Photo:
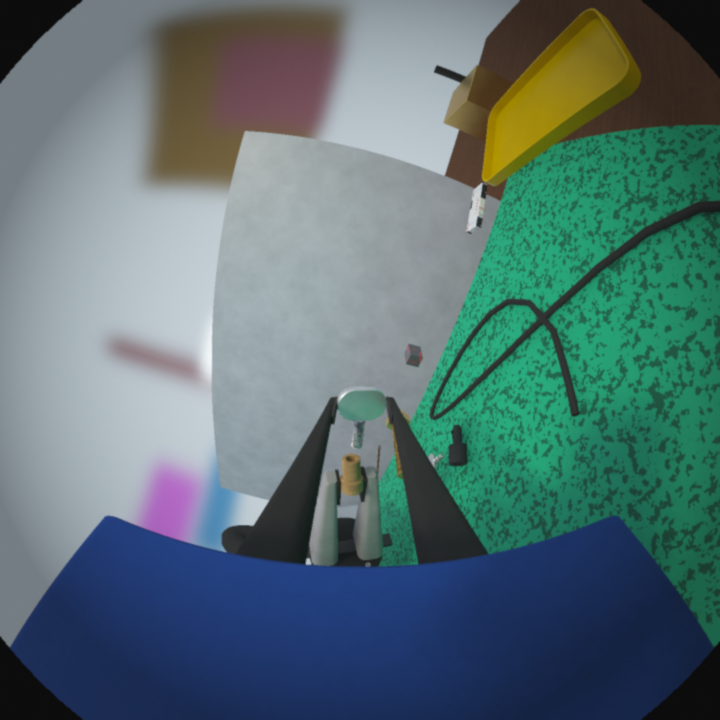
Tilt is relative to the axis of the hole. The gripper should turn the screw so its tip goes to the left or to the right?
So the tip goes to the right.
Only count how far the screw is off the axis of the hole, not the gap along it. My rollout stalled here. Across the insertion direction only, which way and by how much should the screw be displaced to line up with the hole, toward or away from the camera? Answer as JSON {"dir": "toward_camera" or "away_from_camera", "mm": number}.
{"dir": "away_from_camera", "mm": 4}
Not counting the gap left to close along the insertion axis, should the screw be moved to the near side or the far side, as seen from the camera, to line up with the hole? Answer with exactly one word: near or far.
far
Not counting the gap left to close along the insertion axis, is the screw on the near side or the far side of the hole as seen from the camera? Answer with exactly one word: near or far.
near
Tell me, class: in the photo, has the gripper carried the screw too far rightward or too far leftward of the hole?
It has carried it too far rightward.
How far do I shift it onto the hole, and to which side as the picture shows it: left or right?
3 mm to the left
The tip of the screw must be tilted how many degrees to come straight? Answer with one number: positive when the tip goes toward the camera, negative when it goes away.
+4°
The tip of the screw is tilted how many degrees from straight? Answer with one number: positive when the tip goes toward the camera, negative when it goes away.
-4°
